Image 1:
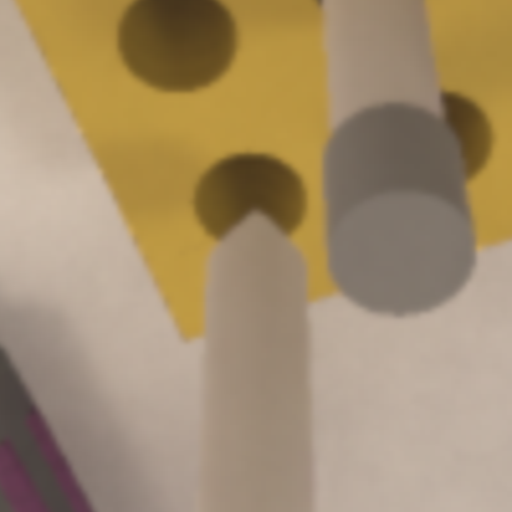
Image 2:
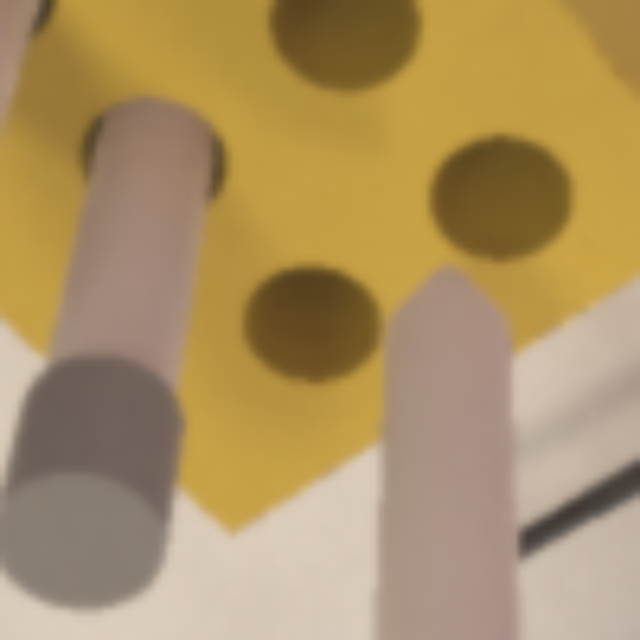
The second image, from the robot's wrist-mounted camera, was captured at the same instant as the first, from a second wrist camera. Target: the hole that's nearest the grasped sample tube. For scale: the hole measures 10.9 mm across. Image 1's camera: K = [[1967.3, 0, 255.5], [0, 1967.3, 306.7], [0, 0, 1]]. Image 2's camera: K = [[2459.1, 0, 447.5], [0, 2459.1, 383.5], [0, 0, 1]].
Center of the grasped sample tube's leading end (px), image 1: [256, 223]
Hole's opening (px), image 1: [250, 202]
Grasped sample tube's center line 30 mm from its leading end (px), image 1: [256, 430]
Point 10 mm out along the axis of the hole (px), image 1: [250, 259]
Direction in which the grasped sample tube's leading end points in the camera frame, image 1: [0.00, -0.57, 0.82]
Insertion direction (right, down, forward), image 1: [0.00, -0.57, 0.82]
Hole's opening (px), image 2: [501, 199]
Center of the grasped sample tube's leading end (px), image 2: [448, 278]
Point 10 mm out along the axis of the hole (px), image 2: [503, 270]
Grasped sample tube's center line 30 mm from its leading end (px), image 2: [448, 537]
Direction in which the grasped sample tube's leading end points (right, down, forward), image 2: [0.00, -0.57, 0.82]
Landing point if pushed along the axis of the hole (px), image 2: [448, 206]
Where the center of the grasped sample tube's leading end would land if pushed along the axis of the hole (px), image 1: [256, 165]
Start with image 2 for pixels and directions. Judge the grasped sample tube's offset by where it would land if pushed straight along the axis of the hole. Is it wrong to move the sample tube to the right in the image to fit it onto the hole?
No
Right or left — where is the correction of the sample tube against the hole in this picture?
Right
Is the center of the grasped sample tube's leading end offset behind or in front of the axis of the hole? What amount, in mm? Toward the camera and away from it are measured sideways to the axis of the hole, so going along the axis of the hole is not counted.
Behind, 1 mm
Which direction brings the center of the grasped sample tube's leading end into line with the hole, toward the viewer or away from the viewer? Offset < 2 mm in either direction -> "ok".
ok
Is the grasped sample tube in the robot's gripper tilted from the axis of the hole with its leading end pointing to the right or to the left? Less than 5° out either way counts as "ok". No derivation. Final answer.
ok
